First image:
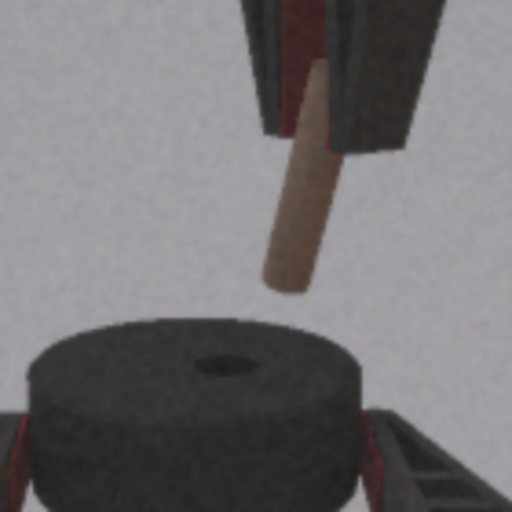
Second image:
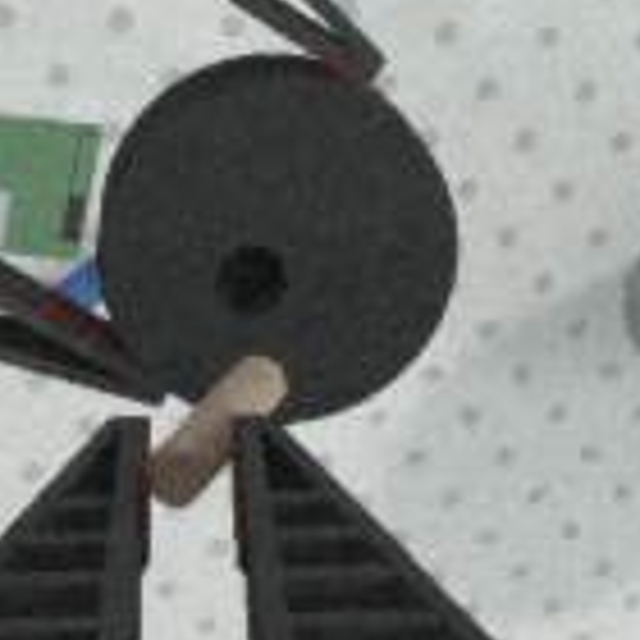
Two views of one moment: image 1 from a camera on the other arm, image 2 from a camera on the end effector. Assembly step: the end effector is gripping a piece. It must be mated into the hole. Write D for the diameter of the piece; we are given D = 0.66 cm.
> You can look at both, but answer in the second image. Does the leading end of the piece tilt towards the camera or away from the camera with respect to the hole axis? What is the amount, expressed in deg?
Away, 5°

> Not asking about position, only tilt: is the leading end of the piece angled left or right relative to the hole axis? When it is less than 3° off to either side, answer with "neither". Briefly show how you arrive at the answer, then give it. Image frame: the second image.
Leading end at (258, 382)
20 mm back along its center line: (204, 443)
If it were straight, that would be at (270, 448)
The difference has a component of 64.5 px left
At about 9.41 px/mm, that's 64.5 / 9.41 = 6.9 mm
Its back end leans asin(6.9 / 20) = 20° that way, so its leading end points right
Final answer: Right

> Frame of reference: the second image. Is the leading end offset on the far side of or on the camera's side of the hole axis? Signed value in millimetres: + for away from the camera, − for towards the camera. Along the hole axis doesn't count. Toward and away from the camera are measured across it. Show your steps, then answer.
The second image: leading end at (258, 382), hole at (251, 280)
The first image: leading end at (285, 280), hole at (226, 365)
Let g be the gap along the axis, d the offset away from the second image's camera, and s the offset to the right in the second image
s ≈ -1.6 mm
In the second image it looks 11.8 mm out along the axis: 0.3 g + 0.95 d + 0.01 s = 11.8
In the first image it looks 11.1 mm out along the axis: 0.95 g + 0.22 d + 0.22 s = 11.1
Solving: g = 9.9 mm, d = 9.3 mm
Final answer: 9.3

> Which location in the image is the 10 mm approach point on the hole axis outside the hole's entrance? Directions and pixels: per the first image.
(226, 290)

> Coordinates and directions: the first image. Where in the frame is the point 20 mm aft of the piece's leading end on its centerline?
(320, 144)

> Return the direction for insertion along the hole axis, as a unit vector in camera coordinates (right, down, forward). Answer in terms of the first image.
[-0.01, 0.94, 0.35]

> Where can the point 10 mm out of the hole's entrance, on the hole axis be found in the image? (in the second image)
(257, 306)

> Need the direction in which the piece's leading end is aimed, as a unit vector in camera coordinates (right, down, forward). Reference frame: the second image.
[0.31, -0.33, 0.89]

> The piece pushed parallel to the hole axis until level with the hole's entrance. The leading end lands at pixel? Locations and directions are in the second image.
(253, 354)

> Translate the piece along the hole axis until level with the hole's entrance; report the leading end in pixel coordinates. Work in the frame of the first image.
(284, 352)
